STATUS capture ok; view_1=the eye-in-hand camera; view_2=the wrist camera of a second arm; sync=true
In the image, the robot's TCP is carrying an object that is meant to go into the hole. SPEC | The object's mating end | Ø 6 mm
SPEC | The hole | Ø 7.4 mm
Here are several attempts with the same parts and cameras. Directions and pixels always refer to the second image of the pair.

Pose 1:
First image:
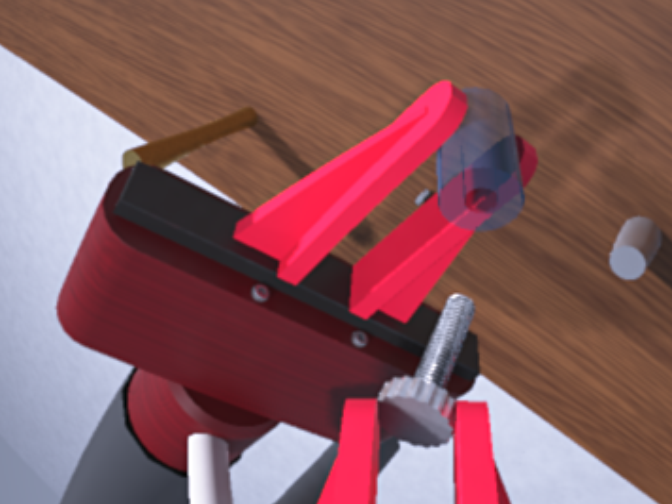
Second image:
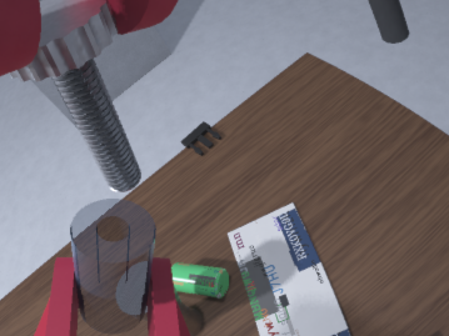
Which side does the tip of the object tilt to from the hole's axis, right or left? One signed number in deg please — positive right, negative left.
+18.1
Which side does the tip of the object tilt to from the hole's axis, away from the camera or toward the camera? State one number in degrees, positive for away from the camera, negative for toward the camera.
+6.8
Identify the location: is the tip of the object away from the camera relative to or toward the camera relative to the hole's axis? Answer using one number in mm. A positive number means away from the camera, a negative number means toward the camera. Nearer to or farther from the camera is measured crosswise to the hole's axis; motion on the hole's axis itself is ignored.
-9.1
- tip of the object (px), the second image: (124,179)
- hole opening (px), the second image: (113,228)

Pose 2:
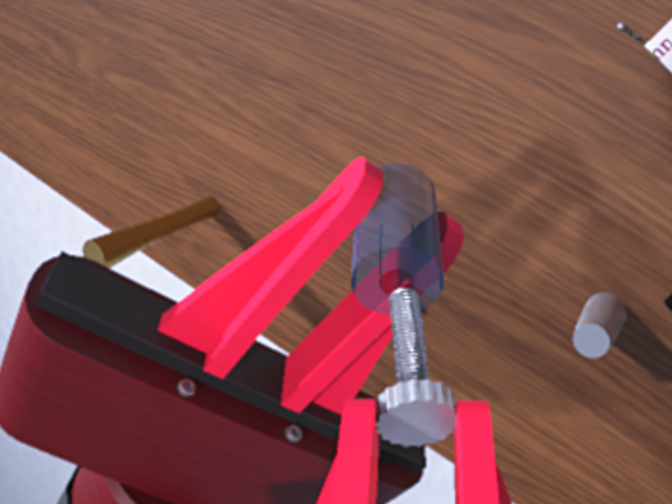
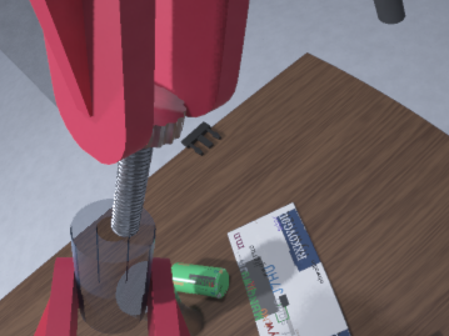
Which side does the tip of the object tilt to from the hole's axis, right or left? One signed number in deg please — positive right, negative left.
-4.1
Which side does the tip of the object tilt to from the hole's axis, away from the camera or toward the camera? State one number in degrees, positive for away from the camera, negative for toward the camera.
-0.6
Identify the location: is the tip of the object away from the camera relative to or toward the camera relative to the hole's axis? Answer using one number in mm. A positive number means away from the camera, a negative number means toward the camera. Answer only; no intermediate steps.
-1.1
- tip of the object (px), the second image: (125,227)
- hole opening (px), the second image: (113,228)

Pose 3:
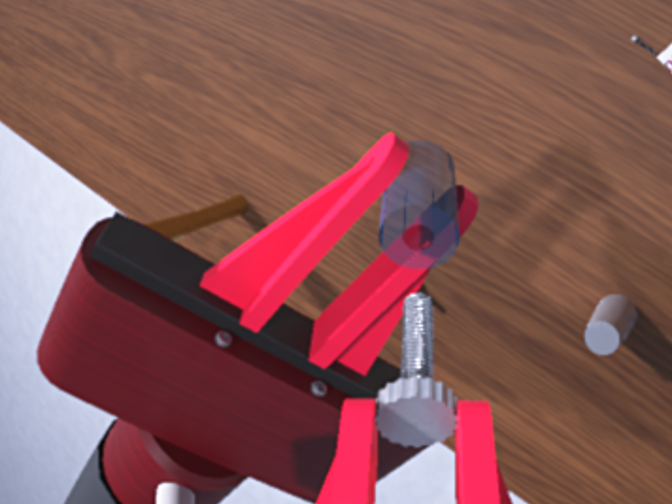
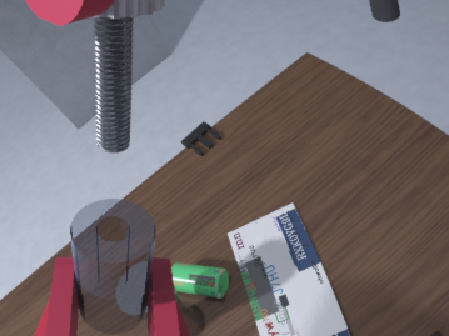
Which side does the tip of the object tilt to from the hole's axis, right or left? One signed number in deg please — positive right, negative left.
0.0
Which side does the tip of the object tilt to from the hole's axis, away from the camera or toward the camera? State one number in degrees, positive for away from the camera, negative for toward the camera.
0.0
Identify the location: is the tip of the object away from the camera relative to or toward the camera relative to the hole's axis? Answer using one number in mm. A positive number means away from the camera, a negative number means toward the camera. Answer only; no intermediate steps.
0.0
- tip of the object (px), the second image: (113,143)
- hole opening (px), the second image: (113,228)
